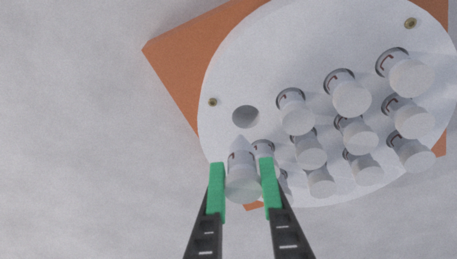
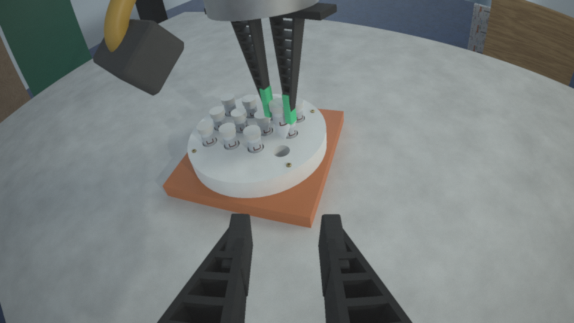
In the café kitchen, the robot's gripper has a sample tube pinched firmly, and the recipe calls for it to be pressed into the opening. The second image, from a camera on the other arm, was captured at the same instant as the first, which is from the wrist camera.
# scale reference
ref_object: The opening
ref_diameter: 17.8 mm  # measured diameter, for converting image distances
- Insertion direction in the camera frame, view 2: [0.11, 0.72, 0.68]
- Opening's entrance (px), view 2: [281, 151]
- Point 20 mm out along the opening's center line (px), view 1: [247, 136]
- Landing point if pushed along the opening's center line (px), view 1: [239, 120]
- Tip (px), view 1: [240, 136]
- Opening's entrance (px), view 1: [246, 117]

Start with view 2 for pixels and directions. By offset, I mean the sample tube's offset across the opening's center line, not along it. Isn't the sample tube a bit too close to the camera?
Yes
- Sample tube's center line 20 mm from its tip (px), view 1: [241, 160]
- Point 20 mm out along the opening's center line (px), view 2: [278, 135]
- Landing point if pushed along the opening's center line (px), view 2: [285, 151]
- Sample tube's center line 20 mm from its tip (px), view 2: [281, 121]
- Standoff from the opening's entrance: 16.9 mm
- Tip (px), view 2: [283, 138]

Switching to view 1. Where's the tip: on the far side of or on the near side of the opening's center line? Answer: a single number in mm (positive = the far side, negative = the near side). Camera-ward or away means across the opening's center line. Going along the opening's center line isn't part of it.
2.0

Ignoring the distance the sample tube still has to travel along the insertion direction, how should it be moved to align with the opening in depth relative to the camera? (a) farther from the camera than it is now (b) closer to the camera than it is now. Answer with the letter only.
b
